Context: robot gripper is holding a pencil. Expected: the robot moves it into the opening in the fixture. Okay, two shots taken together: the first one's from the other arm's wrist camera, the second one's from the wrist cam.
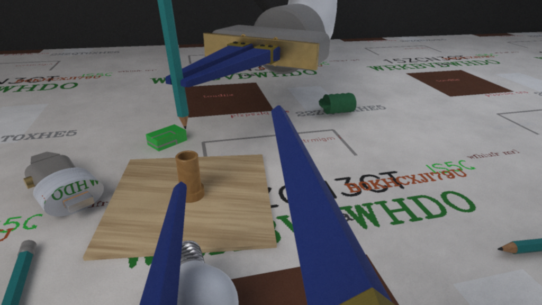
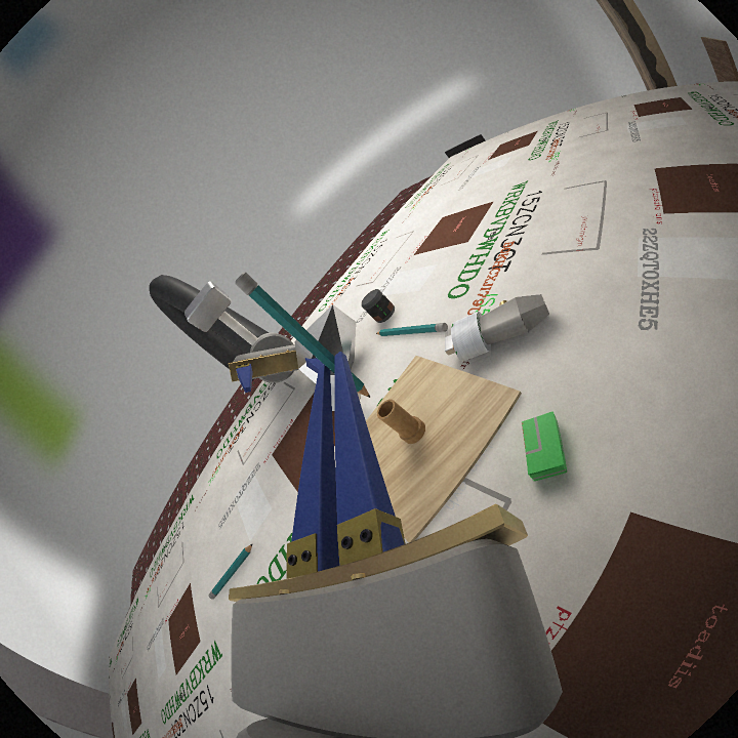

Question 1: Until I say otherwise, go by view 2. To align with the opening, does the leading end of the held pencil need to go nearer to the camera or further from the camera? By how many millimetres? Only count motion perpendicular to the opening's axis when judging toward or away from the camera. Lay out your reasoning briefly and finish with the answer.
View 2: leading end at (370, 397), opening at (385, 408)
View 1: leading end at (185, 128), opening at (186, 155)
Let g be the gap along the axis, d the offset away from view 2's camera, and s the offset downward in view 2
s ≈ 0.4 mm
In view 2 it looks 12.7 mm out along the axis: 0.8 g + 0.6 d = 12.7
In view 1 it looks 19.3 mm out along the axis: 0.88 g - 0.47 d - 0.1 s = 19.3
Solving: g = 19.4 mm, d = -4.8 mm
Answer: Further, 4.8 mm

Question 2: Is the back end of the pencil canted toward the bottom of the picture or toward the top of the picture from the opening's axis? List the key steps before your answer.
Leading end at (370, 397)
50 mm back along its center line: (315, 347)
If it were straight, that would be at (313, 350)
The difference has a component of 3.3 px toward the top of the picture
At about 1.73 px/mm, that's 3.3 / 1.73 = 1.9 mm
Its back end leans asin(1.9 / 50) = 2° that way, so its leading end points toward the bottom of the picture
Answer: Up

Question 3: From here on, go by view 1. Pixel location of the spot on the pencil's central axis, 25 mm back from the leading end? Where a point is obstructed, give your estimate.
(180, 96)

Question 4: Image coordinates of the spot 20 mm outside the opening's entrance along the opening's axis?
(183, 131)

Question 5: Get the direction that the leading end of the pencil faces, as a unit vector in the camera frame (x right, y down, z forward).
[0.02, 0.86, 0.51]

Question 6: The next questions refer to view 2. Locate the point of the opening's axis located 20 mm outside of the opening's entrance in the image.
(366, 393)

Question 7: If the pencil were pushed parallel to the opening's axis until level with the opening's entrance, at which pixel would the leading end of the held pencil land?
(388, 412)

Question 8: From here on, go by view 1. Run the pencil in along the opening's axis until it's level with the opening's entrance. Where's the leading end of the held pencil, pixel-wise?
(188, 152)
